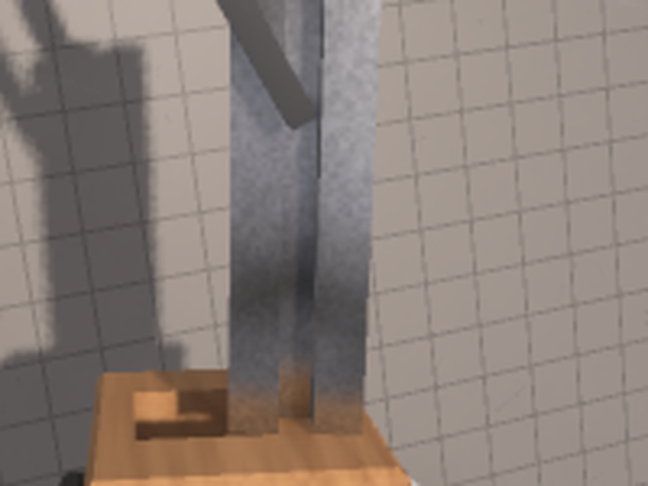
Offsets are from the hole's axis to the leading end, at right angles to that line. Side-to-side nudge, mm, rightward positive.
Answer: -15.3 mm

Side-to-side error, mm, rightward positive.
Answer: 15.3 mm

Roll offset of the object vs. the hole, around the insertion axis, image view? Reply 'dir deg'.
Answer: cw 6.9

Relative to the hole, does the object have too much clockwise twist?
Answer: Yes.

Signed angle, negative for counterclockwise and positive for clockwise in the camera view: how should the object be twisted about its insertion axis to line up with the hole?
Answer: -6.9°

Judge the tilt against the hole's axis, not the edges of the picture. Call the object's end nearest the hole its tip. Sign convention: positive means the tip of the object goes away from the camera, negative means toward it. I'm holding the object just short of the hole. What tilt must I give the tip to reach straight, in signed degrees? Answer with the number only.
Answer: -4.1

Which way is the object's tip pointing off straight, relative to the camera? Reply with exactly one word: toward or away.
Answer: away
